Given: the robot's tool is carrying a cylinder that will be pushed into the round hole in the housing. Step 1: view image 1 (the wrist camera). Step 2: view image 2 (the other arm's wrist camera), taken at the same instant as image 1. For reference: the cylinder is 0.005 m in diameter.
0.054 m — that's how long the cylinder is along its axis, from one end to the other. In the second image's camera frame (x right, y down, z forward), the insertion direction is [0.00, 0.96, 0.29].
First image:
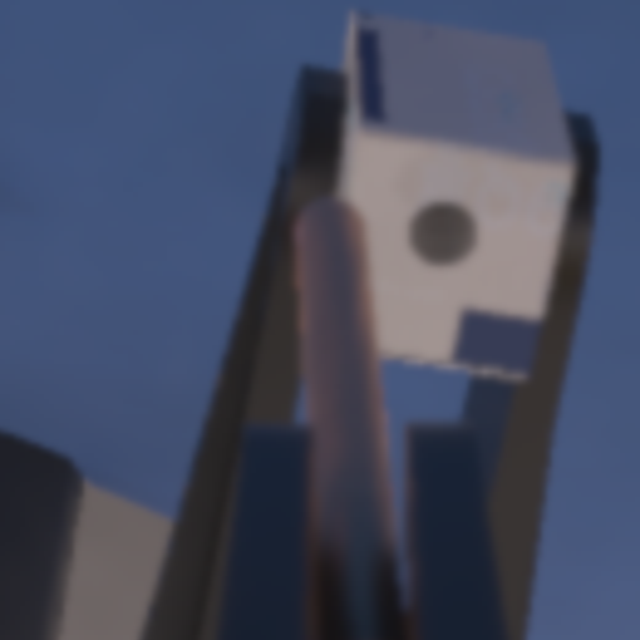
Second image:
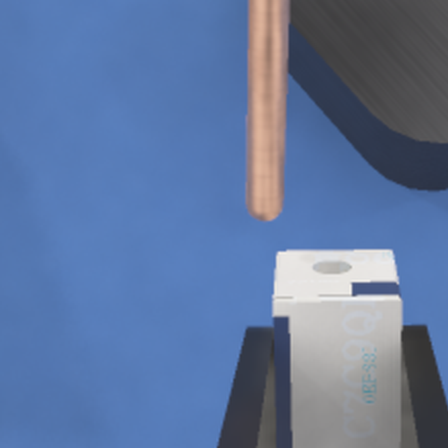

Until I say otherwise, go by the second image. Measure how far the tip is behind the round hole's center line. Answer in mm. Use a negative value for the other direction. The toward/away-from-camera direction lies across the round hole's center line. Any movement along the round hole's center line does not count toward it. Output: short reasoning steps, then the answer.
The second image: tip at [264, 219], round hole at [331, 267]
The first image: tip at [330, 215], round hole at [443, 234]
Let g be the gap along the axis, d the offset away from the second image's camera, and s the offset to the right in the second image
s ≈ -8.8 mm
In the second image it looks 6.4 mm out along the axis: 0.93 g + 0.35 d + 0.01 s = 6.4
In the first image it looks -2.2 mm out along the axis: 0.37 g - 0.89 d + 0.25 s = -2.2
Solving: g = 6.0 mm, d = 2.5 mm
So: 2.5
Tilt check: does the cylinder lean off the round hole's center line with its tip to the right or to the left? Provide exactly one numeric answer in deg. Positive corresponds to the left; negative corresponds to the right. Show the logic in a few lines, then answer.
Tip at [264, 219]
20 mm back along its center line: [267, 76]
If it were straight, that would be at [260, 71]
The difference has a component of 7.5 px to the right
At about 7.88 px/mm, that's 7.5 / 7.88 = 1.0 mm
Its tail end leans asin(1.0 / 20) = 3° that way, so its tip points to the left
So: 3
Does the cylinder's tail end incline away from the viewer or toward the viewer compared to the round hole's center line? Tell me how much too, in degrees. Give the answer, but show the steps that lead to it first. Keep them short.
Tip at [264, 219]
20 mm back along its center line: [267, 76]
If it were straight, that would be at [260, 71]
The difference has a component of 3.8 px toward the viewer
At about 1.61 px/mm, that's 3.8 / 1.61 = 2.4 mm
Its tail end leans asin(2.4 / 20) = 7° that way, so its tip points away from the viewer
So: 7 degrees toward
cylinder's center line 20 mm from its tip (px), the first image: [341, 362]
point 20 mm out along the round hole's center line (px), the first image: [456, 344]
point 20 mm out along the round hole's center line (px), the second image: [330, 120]
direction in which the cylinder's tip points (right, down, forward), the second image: [-0.05, 0.92, 0.40]
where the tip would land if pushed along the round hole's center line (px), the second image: [265, 262]
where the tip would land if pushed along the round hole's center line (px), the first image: [329, 185]
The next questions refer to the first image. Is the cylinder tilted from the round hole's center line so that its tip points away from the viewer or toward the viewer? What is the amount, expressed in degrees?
7 degrees toward
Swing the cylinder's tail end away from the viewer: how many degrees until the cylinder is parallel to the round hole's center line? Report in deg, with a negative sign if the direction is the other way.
-7
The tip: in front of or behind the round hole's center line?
in front
